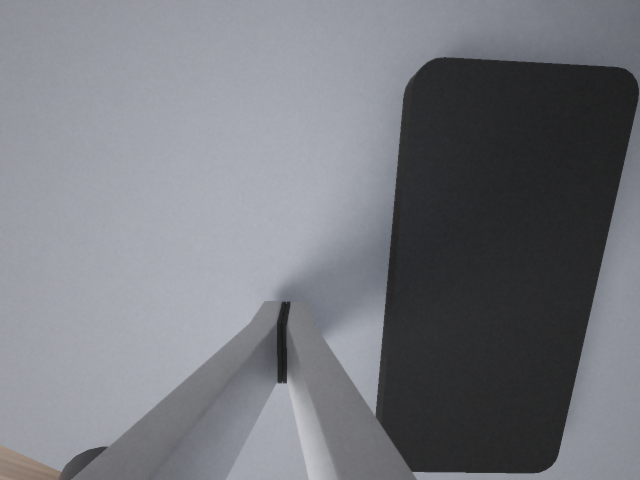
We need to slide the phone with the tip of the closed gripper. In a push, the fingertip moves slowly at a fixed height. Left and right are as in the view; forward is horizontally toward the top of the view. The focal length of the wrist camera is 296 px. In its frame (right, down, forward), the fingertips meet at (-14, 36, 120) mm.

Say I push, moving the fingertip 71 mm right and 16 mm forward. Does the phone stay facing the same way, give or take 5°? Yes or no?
Yes
